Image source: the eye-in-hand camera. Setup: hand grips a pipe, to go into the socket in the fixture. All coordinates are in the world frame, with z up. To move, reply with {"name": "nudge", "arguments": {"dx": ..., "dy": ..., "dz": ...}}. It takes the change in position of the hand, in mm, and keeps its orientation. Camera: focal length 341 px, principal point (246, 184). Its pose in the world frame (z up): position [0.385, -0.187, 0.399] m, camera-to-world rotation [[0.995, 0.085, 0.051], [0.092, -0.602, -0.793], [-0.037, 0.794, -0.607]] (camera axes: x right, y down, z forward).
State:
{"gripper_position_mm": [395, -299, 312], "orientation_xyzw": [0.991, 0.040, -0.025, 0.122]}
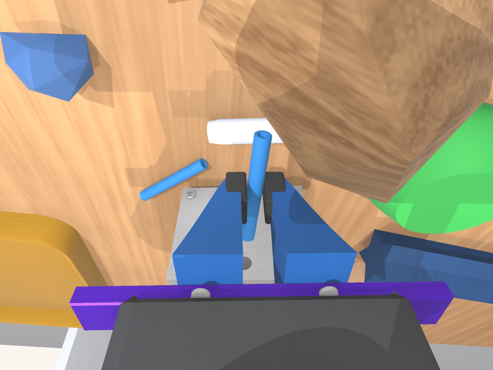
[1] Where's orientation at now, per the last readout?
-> [0.991, 0.040, -0.025, 0.122]
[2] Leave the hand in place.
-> {"name": "nudge", "arguments": {"dx": 0, "dy": 0, "dz": 0}}
